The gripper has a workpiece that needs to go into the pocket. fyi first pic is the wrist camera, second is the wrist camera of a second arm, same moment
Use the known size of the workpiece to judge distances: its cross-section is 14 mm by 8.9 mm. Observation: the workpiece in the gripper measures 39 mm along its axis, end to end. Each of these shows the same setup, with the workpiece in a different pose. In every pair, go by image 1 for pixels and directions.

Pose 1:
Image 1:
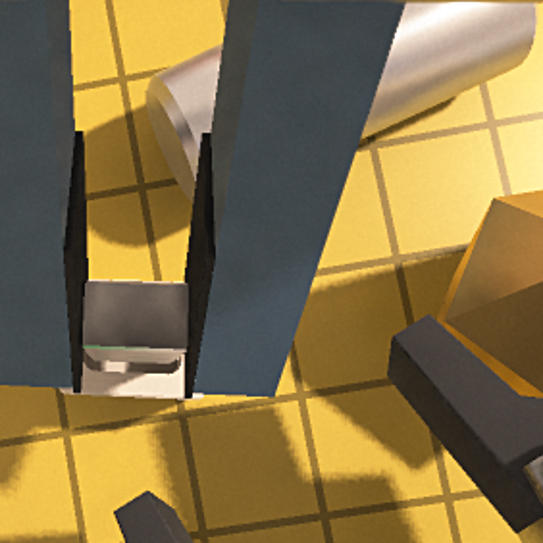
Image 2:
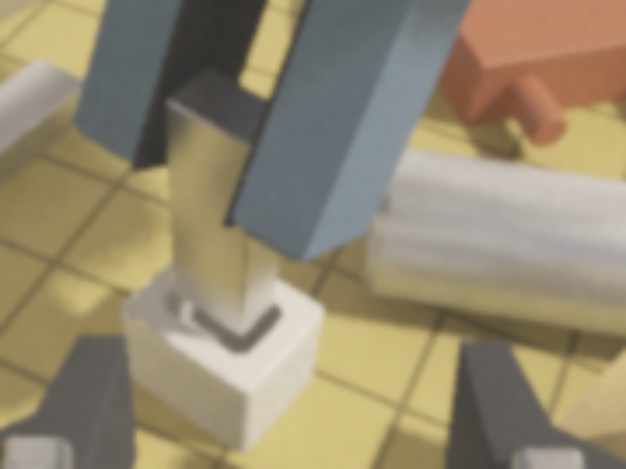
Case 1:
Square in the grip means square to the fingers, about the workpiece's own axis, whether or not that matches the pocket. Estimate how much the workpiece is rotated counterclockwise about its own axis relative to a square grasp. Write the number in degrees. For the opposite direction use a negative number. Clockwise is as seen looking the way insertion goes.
0

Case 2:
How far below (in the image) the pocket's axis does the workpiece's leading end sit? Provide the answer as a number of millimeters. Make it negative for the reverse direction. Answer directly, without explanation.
0.0

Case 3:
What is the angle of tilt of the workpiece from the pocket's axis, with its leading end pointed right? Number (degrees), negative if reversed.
0

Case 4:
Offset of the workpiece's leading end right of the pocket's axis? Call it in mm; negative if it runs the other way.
0.0

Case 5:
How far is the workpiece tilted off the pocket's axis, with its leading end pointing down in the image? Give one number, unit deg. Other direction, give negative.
0

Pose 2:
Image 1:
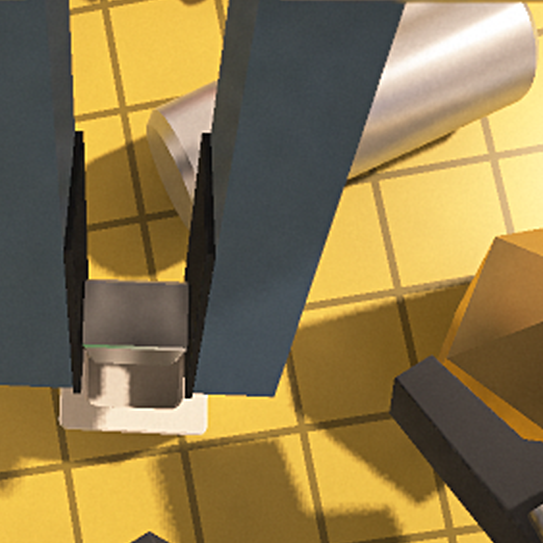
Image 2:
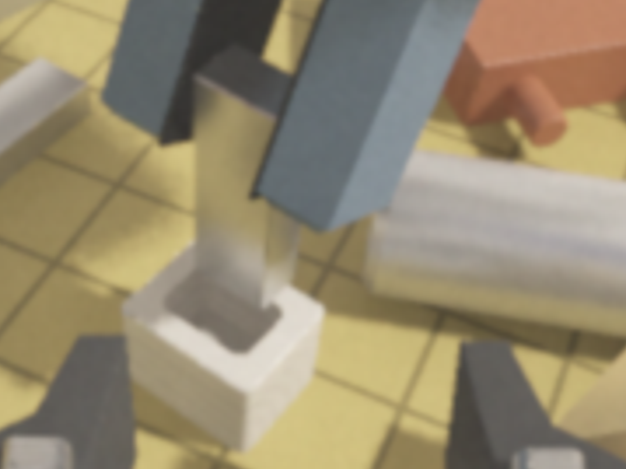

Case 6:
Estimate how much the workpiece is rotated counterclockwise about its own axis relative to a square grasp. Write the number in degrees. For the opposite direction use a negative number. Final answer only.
0

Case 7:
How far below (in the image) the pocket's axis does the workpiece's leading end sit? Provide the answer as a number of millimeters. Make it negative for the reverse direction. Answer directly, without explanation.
-5.9

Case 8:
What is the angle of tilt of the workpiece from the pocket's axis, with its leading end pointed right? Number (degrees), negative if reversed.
0

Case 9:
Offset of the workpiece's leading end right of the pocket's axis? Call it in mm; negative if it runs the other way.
-0.2

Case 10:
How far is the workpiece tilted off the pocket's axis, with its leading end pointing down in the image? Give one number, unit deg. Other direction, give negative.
0

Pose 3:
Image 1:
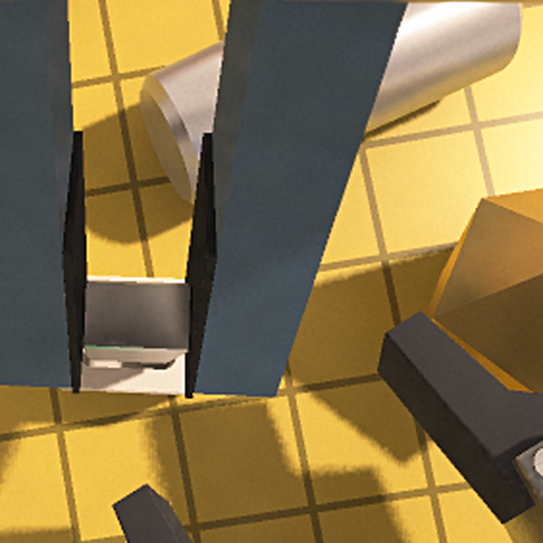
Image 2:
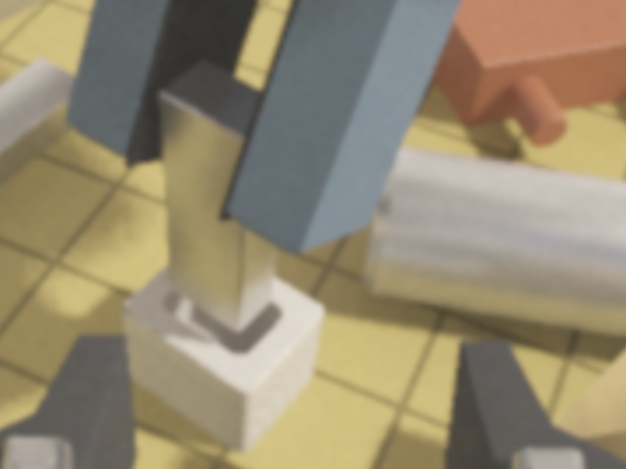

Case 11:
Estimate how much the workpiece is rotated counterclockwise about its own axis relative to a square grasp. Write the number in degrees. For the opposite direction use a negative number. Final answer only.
0

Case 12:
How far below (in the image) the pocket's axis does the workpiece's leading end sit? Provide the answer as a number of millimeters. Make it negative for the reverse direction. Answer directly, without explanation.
0.7

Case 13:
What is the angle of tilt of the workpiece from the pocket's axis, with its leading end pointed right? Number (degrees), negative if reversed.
0

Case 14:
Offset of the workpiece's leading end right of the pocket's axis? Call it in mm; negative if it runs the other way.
-0.1

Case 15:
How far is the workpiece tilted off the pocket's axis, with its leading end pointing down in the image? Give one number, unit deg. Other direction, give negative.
0

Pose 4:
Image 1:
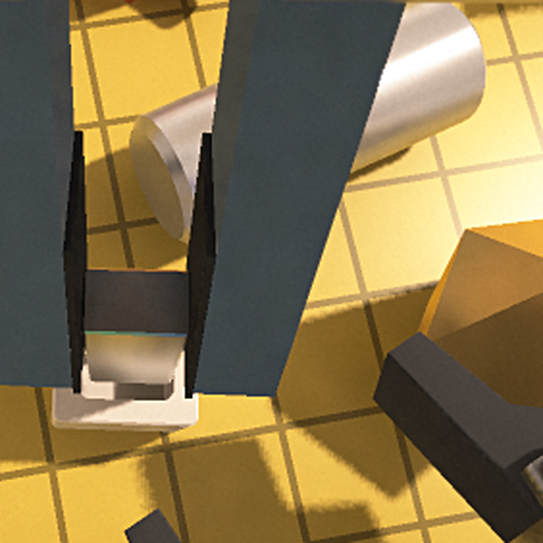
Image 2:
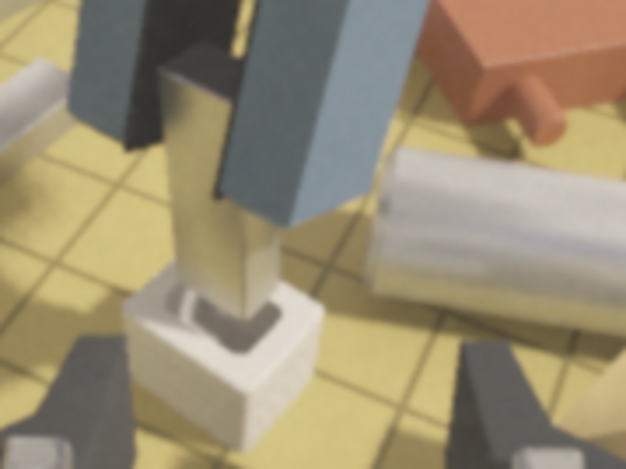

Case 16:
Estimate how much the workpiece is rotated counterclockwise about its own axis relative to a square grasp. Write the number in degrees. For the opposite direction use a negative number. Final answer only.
0

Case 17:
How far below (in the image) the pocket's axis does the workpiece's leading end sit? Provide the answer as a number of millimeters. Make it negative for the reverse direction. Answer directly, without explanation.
-0.7

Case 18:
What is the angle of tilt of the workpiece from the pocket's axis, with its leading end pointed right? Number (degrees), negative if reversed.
5

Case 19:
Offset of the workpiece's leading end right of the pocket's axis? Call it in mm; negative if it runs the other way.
0.2

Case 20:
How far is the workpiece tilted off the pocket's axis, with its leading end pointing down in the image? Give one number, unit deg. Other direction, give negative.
3

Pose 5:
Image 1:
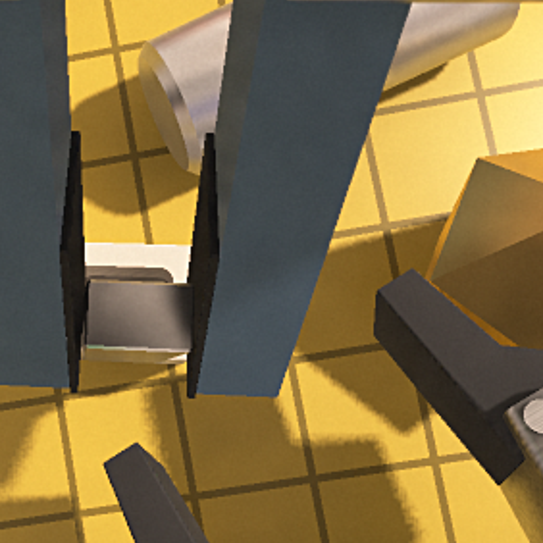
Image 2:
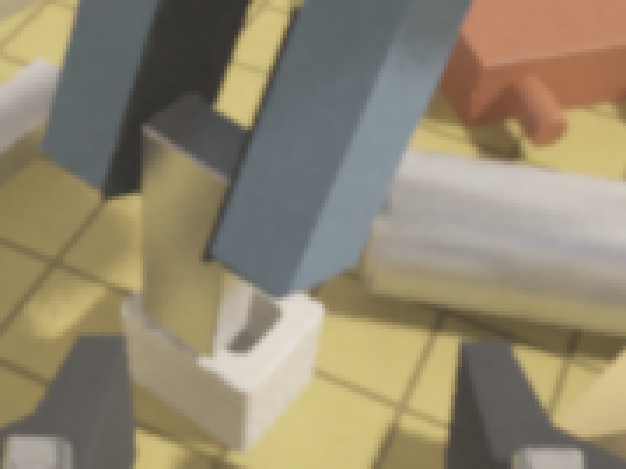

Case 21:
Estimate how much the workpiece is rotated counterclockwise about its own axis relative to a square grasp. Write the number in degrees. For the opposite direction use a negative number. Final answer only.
0

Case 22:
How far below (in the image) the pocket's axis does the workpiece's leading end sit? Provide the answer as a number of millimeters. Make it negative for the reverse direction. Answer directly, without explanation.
6.9

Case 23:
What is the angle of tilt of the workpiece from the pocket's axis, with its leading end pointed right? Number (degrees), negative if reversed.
-4

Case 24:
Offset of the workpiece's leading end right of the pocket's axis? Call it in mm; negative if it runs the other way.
-0.6

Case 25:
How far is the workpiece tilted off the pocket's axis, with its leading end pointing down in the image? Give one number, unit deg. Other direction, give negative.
0

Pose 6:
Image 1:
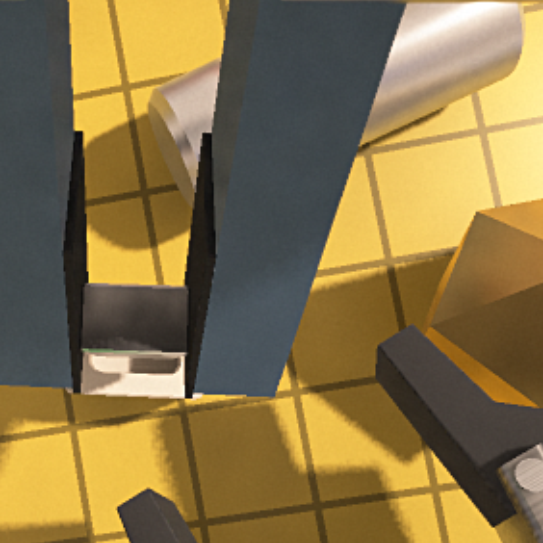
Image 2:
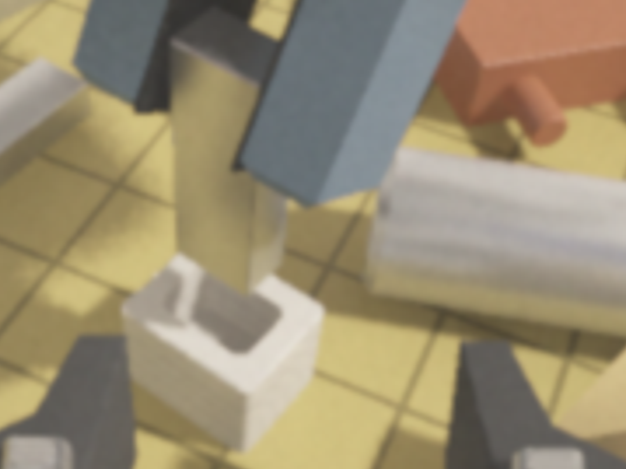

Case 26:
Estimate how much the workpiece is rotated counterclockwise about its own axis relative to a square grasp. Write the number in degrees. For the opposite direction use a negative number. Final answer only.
0

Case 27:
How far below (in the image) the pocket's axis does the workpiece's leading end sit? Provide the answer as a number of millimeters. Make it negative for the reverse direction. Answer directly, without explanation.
-1.1

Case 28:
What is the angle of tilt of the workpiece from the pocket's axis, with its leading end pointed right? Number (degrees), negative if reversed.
0

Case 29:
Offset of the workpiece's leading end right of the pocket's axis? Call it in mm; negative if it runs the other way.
-0.1

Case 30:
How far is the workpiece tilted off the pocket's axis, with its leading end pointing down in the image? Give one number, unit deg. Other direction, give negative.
0
